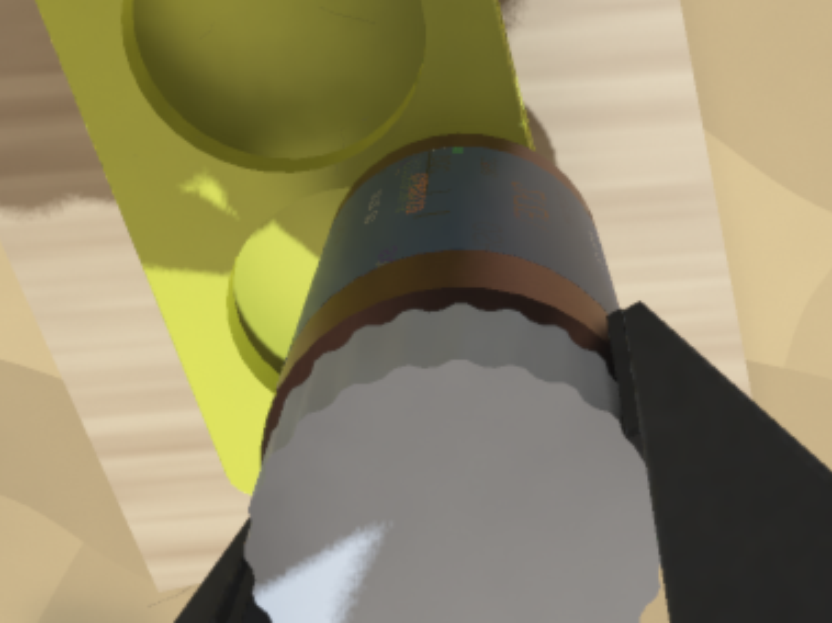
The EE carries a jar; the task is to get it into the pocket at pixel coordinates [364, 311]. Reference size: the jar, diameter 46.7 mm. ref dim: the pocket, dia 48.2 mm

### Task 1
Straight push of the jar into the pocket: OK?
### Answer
Not yet. Tilt the jar's rear end 4° farther from the camera, pivoting on its leading end. Shift the jar 16 mm left and 13 mm farther from the camera. Then push it straight in.
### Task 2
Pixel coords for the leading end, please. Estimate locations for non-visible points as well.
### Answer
(464, 258)
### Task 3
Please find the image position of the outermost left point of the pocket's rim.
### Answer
(226, 300)
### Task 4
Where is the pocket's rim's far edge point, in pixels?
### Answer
(355, 424)
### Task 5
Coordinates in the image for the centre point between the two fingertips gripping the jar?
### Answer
(461, 431)
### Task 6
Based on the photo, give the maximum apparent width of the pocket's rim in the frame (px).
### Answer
273
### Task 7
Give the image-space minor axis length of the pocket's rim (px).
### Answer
236
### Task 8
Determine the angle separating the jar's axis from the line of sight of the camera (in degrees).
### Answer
24
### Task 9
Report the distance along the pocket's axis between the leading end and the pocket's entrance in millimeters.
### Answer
3 mm
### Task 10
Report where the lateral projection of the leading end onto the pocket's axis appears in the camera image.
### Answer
(362, 319)
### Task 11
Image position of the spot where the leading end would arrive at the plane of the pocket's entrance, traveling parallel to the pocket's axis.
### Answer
(464, 251)
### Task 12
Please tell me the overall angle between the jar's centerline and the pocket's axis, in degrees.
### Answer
4
